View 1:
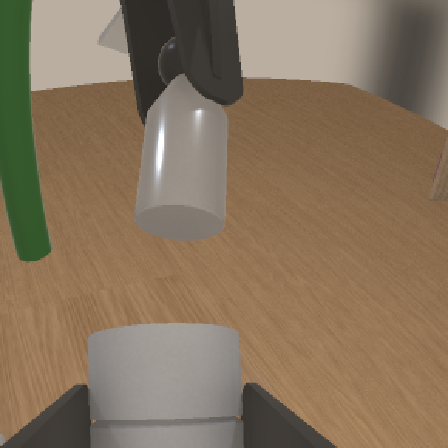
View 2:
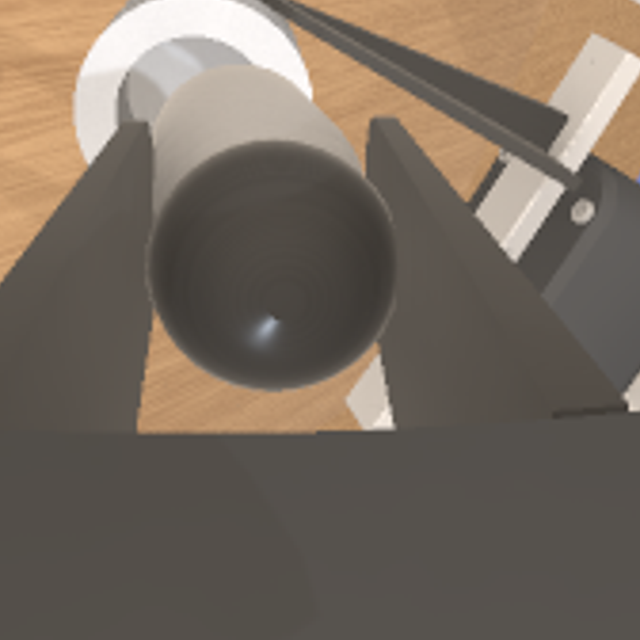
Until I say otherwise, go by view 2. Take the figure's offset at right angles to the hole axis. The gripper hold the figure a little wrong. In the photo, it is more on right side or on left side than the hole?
Right side
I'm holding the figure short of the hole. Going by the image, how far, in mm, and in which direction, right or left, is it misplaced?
7.3 mm, right
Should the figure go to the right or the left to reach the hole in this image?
The left
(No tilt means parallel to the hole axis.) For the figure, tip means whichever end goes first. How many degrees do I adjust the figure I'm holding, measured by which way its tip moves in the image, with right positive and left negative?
2.8°
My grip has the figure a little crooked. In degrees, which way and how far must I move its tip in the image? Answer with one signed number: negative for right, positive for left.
-2.8°
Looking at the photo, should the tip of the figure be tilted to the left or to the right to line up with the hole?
To the right.
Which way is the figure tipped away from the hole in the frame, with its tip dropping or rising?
dropping
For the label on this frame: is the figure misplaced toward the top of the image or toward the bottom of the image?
Top
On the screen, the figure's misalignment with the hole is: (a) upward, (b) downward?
(a) upward
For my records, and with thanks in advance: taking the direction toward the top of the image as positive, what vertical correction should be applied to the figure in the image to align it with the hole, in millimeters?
-1.4 mm
